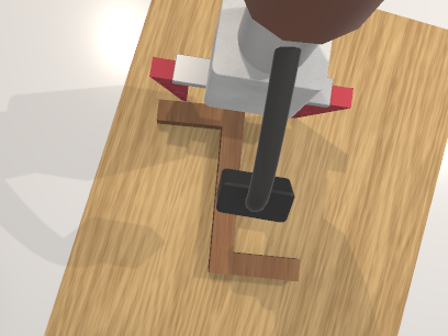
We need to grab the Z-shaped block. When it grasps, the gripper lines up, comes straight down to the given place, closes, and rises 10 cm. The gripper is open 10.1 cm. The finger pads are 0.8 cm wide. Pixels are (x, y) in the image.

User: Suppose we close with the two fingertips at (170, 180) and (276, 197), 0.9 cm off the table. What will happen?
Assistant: It's held firmly, and lifts cleanly.
